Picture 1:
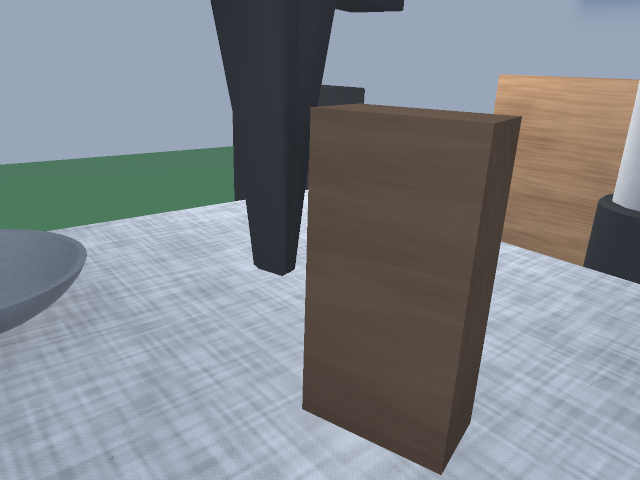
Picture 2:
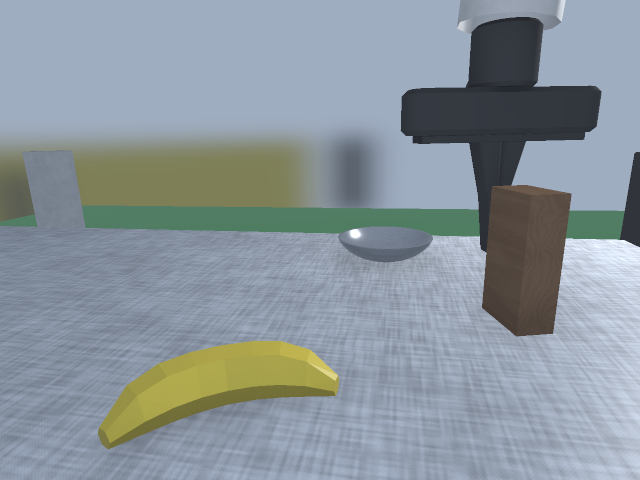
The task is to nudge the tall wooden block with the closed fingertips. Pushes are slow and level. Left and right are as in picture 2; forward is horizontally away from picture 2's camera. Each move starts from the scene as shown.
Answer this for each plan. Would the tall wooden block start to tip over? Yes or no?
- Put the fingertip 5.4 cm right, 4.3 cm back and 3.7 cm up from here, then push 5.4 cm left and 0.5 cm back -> Yes
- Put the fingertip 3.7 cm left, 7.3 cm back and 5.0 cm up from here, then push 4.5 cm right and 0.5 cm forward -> Yes
